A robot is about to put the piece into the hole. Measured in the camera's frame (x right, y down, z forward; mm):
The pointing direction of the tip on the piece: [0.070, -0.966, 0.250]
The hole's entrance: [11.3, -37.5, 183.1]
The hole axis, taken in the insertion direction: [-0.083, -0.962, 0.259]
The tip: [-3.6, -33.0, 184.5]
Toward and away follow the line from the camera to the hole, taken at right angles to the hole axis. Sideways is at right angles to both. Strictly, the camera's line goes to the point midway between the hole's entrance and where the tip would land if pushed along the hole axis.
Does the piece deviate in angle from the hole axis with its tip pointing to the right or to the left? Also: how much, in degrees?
9° right

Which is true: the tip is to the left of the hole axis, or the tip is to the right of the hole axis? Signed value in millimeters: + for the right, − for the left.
-15

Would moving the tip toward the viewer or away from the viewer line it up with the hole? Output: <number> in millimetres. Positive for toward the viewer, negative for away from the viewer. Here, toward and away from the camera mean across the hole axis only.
2
